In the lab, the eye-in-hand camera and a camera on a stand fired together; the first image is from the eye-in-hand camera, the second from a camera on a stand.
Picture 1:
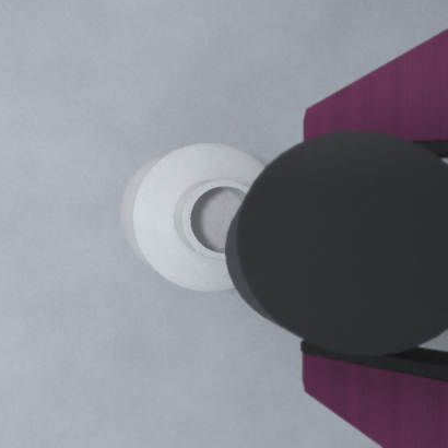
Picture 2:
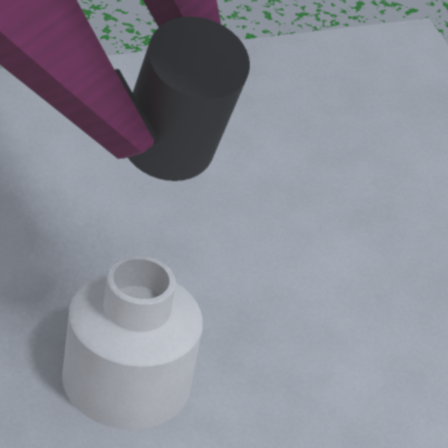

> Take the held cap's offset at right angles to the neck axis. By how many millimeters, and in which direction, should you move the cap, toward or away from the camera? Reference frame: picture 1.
0.8 mm toward the camera

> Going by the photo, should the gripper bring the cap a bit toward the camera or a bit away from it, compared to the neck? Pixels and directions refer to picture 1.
A bit toward the camera, 0.8 mm.

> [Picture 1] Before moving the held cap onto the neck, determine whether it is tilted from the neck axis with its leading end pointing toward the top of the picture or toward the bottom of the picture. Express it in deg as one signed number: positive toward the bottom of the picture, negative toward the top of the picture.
5

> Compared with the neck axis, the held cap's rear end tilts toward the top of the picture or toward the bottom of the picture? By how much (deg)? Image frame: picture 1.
up, 5 degrees

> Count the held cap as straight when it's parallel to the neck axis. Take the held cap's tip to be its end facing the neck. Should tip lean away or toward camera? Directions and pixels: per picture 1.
toward

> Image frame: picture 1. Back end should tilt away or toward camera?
away

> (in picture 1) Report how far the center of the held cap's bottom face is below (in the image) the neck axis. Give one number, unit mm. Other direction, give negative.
2.7

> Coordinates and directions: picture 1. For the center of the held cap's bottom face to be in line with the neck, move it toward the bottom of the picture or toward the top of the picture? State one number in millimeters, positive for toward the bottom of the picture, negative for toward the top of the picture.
-2.7
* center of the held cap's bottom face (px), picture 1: (307, 252)
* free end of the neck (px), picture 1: (224, 219)
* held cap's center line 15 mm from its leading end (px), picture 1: (327, 247)
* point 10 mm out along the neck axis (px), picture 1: (239, 222)
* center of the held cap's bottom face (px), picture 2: (167, 141)
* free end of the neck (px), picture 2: (141, 278)
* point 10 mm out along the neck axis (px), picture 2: (146, 248)
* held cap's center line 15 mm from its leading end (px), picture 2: (182, 100)
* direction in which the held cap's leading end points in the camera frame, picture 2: [-0.17, 0.51, 0.84]
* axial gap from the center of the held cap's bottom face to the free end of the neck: 40.4 mm
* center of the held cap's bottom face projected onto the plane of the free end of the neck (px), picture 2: (147, 271)
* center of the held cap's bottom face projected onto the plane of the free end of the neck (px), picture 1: (226, 234)

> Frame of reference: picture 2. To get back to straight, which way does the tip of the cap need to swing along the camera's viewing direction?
Toward the camera
